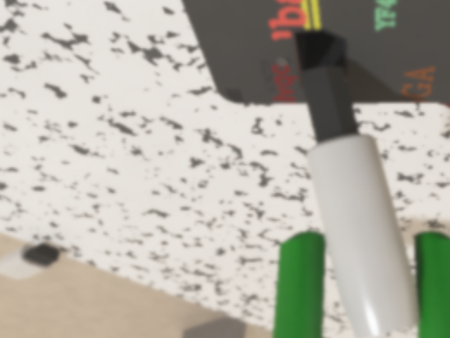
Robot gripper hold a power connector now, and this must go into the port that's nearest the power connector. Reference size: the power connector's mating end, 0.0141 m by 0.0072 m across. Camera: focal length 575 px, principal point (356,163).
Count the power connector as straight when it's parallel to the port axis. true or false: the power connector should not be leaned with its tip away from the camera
false
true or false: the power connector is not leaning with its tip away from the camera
true
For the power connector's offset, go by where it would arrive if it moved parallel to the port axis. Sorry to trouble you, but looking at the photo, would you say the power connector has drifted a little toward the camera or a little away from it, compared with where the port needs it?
away
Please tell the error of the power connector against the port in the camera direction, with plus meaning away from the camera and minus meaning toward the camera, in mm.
+2 mm
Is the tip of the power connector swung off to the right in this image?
No.
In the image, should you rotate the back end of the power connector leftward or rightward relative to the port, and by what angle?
Leftward, 16.0°
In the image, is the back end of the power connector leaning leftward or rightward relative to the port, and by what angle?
Rightward, 16.0°
